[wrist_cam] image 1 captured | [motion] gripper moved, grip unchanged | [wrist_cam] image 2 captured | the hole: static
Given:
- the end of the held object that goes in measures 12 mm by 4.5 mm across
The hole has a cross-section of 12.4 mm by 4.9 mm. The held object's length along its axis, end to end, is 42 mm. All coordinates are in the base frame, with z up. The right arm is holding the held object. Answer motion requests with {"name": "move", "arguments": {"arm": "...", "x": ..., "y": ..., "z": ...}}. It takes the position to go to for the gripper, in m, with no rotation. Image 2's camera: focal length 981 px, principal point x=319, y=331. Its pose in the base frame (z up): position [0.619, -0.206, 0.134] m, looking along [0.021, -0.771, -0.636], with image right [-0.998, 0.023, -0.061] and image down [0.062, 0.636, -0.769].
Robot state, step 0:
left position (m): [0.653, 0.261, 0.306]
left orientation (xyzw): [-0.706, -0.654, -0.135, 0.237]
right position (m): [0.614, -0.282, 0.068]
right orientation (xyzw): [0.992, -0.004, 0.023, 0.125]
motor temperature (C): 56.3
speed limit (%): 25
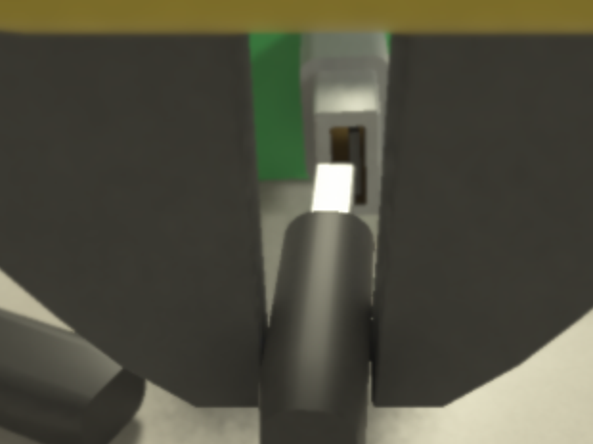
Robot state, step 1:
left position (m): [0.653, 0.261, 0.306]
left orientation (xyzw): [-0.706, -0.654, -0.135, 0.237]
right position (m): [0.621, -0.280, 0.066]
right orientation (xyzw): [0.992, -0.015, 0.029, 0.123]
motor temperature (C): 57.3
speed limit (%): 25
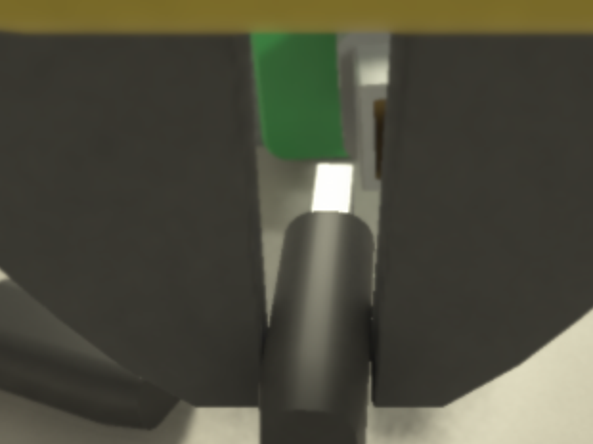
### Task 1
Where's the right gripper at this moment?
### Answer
[0.621, -0.280, 0.066]
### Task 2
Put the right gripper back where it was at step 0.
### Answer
{"name": "move", "arguments": {"arm": "right", "x": 0.614, "y": -0.282, "z": 0.068}}
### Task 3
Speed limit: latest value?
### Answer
25%
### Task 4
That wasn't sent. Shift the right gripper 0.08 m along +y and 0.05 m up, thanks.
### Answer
{"name": "move", "arguments": {"arm": "right", "x": 0.621, "y": -0.200, "z": 0.116}}
